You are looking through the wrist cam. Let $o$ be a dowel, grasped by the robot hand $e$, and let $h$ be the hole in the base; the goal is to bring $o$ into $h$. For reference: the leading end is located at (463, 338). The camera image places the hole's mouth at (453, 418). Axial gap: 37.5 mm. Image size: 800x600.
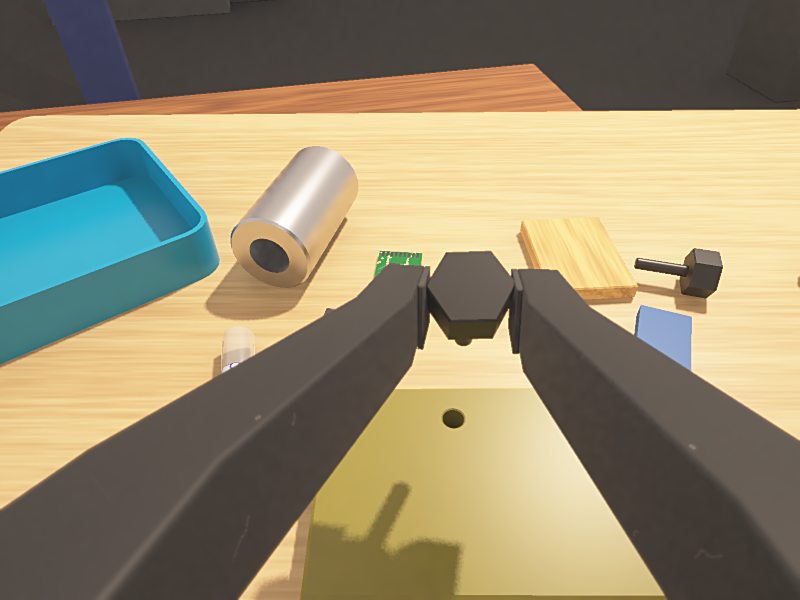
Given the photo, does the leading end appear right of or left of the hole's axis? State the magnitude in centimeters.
Right, 0.06 cm
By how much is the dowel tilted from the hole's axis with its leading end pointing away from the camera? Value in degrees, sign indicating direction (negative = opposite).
21
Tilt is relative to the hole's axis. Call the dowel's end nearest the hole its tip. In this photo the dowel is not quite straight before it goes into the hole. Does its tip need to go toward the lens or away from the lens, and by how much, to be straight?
Toward the lens, 21°
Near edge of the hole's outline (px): (452, 427)
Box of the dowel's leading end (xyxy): [455, 331, 470, 345]
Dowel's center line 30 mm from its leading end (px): (470, 287)
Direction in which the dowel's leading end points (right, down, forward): [0.05, 0.44, 0.90]
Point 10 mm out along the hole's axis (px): (455, 399)
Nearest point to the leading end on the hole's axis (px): (460, 338)
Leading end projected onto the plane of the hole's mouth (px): (455, 418)
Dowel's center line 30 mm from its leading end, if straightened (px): (471, 251)
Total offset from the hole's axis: 0.06 cm
